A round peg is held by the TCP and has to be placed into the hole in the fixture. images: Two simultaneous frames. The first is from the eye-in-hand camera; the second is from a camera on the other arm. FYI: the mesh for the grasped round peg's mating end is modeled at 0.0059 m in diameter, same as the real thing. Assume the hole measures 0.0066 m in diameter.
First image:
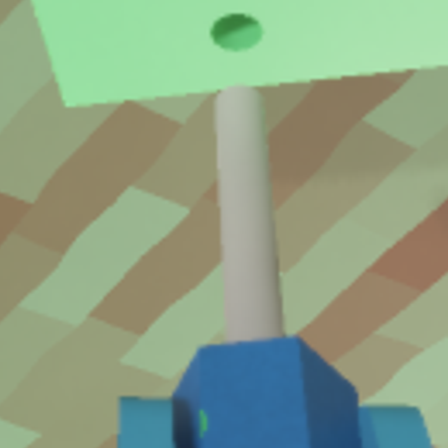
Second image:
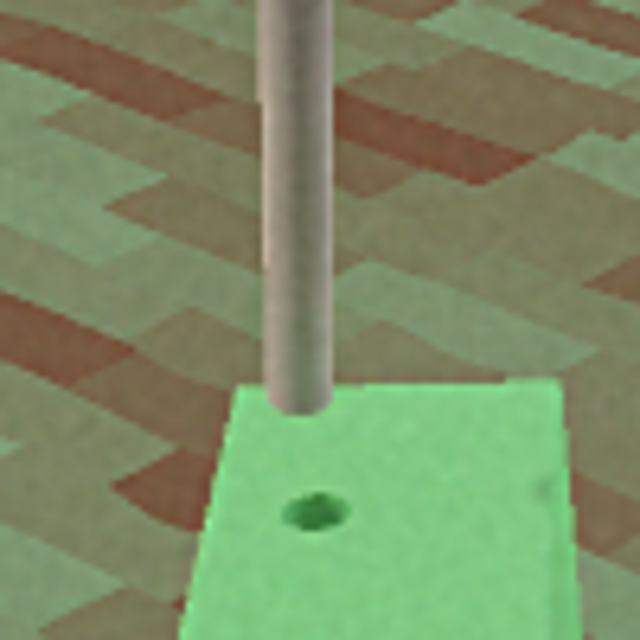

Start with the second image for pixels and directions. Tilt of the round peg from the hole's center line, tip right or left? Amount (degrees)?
left, 7 degrees

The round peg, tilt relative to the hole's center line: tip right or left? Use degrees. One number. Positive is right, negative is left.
-7

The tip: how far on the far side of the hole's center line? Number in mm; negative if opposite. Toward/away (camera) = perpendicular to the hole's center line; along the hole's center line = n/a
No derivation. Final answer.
0

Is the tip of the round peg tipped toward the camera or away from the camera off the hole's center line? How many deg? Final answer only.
away, 3 degrees
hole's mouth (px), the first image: (236, 32)
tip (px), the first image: (239, 102)
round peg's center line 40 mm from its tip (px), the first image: (258, 373)
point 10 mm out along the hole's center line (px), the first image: (239, 91)
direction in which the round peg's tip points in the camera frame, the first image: [0.02, -0.50, 0.86]
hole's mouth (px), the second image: (316, 512)
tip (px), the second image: (299, 401)
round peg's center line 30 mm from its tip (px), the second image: (296, 88)
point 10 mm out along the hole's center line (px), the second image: (301, 418)
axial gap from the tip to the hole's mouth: 12 mm
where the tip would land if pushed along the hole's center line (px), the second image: (317, 511)
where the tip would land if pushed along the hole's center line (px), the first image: (235, 32)
